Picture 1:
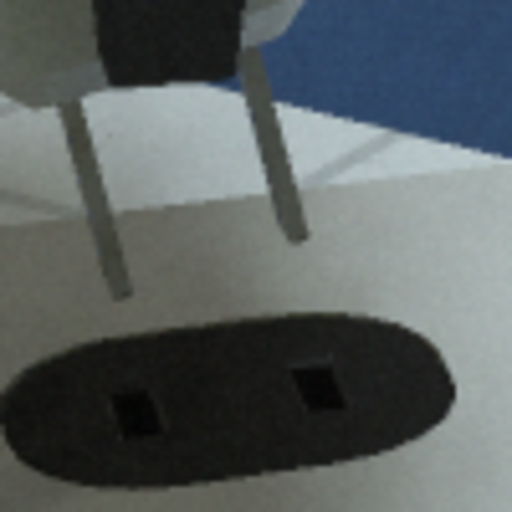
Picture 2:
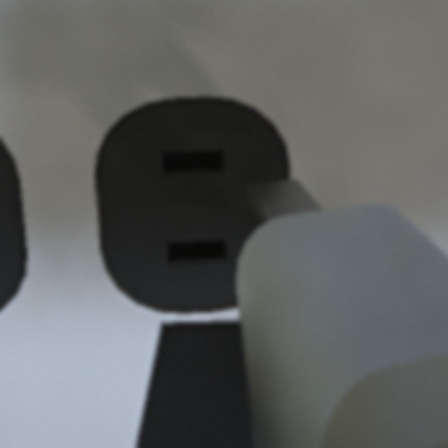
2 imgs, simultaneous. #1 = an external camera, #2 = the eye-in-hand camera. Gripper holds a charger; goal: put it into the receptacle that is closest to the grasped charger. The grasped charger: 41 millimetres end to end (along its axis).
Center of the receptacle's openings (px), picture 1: (228, 397)
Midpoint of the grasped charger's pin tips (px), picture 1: (208, 262)
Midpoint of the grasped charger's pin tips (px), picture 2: (272, 241)
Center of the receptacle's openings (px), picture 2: (194, 208)
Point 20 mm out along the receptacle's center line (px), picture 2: (194, 345)
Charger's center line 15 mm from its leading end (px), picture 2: (320, 319)
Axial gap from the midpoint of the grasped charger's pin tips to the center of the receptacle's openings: 6.1 mm
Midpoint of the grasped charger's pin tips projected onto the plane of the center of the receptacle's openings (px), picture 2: (267, 206)
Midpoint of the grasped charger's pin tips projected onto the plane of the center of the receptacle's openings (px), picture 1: (210, 341)

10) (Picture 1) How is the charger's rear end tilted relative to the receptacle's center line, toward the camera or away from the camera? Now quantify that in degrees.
Away, 10°

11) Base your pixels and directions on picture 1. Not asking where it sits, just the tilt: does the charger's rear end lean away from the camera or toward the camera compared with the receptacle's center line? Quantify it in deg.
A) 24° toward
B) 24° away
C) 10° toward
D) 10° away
D

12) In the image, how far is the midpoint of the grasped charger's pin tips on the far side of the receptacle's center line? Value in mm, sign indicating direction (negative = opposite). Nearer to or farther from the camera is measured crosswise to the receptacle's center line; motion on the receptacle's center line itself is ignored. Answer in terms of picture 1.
9.2

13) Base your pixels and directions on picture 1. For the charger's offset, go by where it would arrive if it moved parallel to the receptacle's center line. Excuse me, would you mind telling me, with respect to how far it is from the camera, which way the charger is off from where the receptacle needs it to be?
Too far from the camera

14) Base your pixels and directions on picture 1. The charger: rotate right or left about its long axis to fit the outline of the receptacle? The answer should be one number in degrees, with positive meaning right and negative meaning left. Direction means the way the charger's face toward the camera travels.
2

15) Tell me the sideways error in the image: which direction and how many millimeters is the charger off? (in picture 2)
Right, 9.3 mm

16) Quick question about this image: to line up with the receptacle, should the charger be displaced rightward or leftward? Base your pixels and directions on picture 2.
It should be displaced leftward.

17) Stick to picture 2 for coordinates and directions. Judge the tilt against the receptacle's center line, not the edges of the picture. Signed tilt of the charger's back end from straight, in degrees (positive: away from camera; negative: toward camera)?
-11°

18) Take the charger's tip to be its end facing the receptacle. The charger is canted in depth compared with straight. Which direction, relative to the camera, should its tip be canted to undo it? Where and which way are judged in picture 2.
Toward the camera
